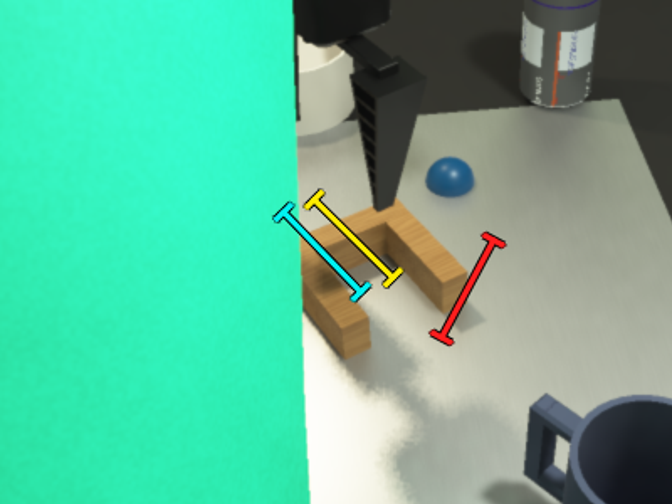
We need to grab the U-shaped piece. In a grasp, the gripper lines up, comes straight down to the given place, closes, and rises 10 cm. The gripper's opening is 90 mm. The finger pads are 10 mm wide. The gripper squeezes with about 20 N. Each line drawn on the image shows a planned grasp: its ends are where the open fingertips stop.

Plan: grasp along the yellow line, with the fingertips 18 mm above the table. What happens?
It's held firmly, and lifts cleanly.
